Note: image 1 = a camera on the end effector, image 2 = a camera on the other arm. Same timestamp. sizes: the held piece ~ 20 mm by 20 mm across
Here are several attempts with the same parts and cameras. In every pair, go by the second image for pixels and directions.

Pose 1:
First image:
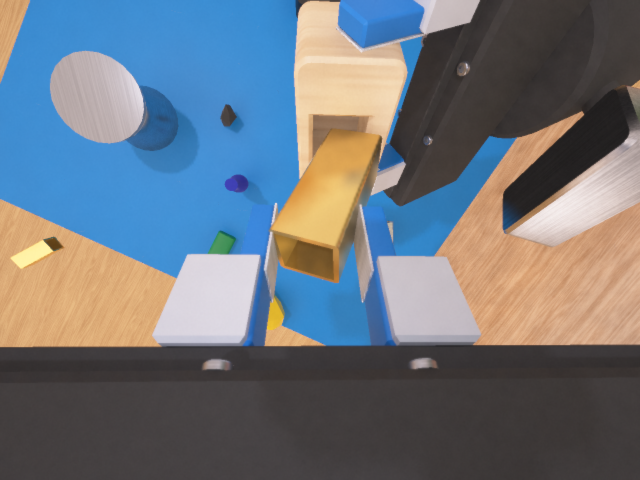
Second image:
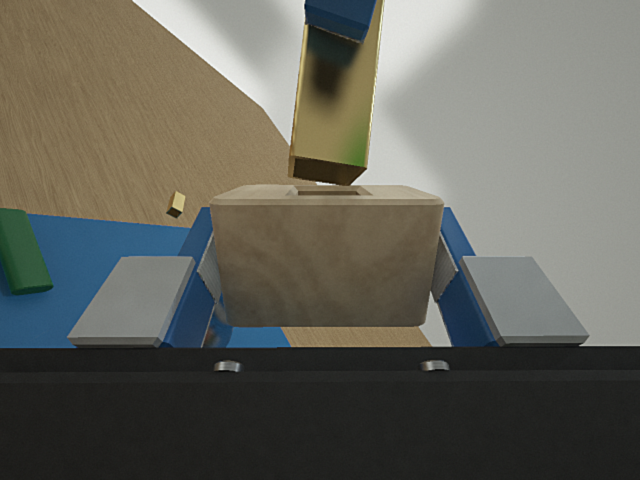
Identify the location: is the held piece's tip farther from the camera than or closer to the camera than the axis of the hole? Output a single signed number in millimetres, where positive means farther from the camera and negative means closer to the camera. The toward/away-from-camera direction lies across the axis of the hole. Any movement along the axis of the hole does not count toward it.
-6.2

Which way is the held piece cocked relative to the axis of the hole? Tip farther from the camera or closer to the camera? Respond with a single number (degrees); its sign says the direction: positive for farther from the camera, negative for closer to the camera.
-21

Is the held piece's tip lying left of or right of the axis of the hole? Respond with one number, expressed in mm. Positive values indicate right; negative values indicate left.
-1.4

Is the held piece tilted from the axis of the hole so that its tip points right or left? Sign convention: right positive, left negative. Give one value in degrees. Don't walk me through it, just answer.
-6
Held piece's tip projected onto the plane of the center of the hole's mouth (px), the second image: (323, 192)

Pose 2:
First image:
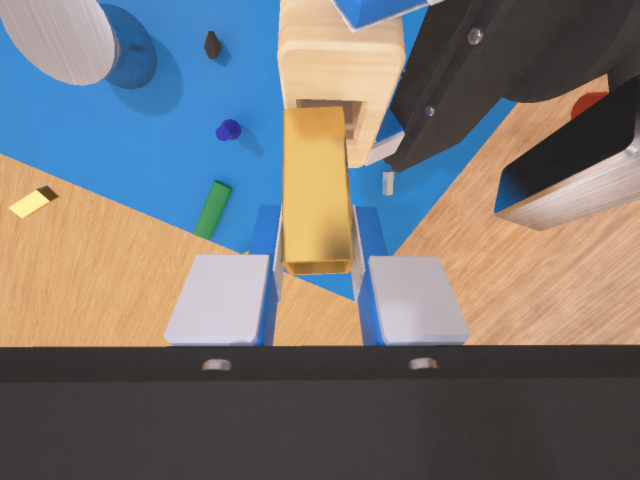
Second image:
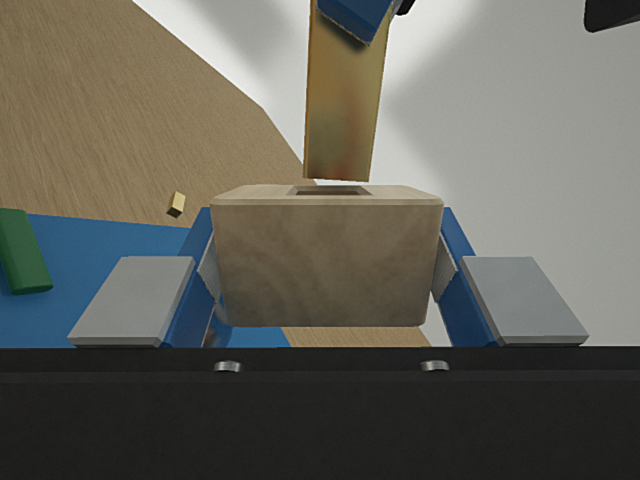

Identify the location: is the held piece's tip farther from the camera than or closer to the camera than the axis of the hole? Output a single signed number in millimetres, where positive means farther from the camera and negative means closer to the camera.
5.7

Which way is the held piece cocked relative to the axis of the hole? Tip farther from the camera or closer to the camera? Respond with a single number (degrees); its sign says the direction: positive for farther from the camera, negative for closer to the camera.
2

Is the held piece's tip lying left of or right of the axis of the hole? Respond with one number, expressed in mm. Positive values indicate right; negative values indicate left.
1.5

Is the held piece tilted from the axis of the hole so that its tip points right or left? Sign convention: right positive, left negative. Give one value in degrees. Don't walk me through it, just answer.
-4
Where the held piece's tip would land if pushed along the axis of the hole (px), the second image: (332, 187)
